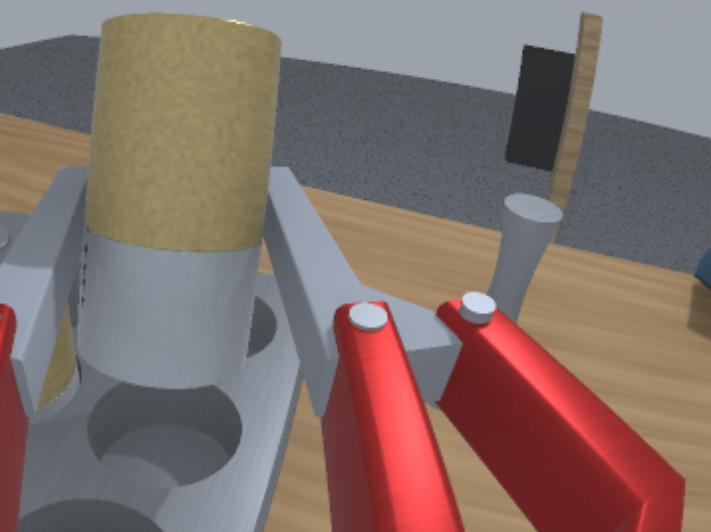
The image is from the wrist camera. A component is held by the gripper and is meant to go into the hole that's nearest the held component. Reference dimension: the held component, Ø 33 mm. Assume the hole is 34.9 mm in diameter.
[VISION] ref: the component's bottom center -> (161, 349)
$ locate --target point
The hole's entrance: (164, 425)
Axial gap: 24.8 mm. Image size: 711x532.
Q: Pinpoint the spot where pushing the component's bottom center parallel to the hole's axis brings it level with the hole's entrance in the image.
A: (163, 427)
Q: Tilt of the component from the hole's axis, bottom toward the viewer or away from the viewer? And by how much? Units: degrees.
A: toward, 17.7 deg
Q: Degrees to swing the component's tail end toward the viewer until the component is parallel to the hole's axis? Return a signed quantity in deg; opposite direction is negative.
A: 17.7
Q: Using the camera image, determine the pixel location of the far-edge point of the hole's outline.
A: (163, 372)
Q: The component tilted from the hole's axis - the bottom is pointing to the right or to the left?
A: left
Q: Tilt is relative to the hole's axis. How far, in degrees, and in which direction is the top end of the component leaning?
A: 5.9° to the right
